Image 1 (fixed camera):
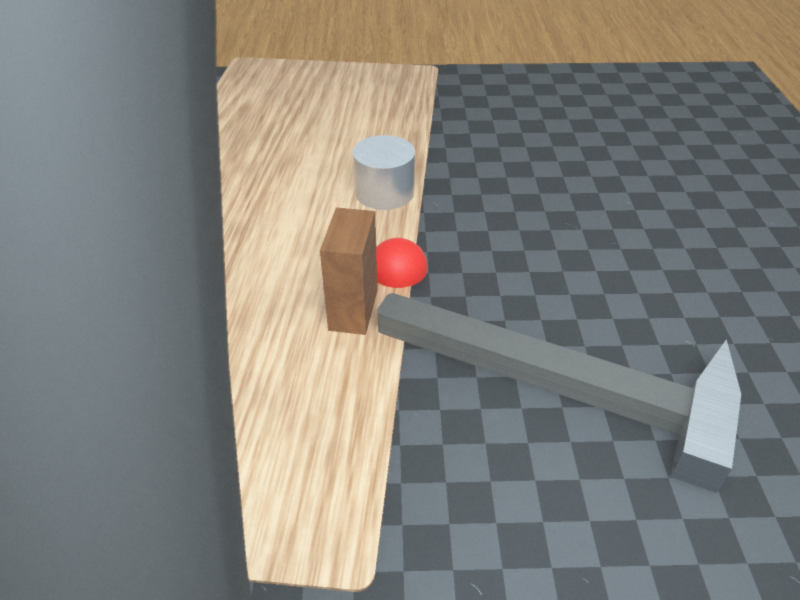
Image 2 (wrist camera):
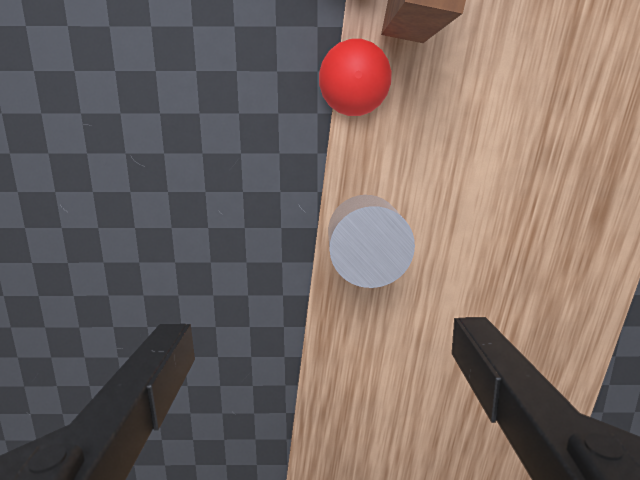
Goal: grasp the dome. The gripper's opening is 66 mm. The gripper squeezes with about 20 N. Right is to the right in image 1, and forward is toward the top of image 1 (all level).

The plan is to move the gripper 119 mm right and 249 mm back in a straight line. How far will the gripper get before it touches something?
All the way
